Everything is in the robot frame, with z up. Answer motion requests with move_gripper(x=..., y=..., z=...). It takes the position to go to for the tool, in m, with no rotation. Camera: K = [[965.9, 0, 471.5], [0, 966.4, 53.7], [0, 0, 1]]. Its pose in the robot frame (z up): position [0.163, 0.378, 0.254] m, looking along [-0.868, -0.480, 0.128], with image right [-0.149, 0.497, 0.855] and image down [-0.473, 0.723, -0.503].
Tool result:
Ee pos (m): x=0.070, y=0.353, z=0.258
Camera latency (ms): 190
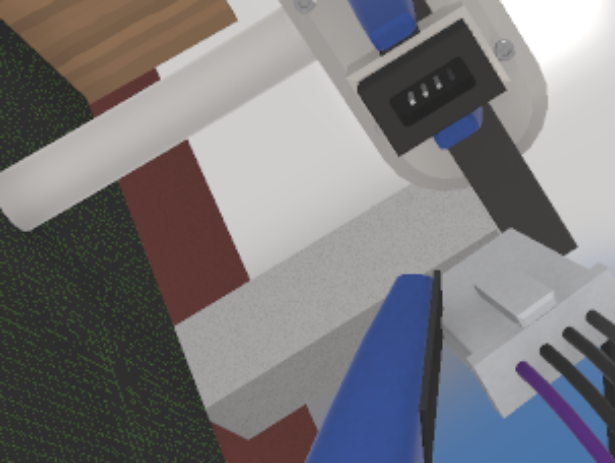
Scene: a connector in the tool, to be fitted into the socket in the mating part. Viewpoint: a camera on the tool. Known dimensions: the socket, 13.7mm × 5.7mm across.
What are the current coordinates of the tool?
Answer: x=0.070, y=0.353, z=0.258
